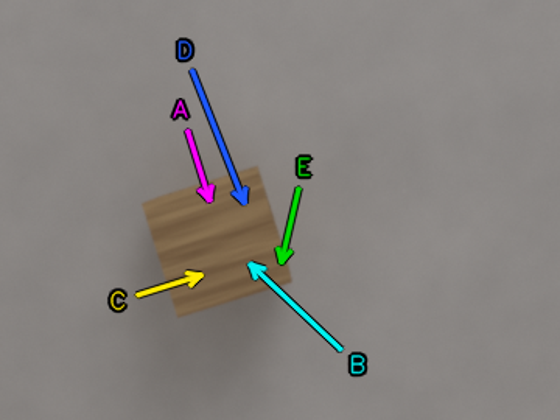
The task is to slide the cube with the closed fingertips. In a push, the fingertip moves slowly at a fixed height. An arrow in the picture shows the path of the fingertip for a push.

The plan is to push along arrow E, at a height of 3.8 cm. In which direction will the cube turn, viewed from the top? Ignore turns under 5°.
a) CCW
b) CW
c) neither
b
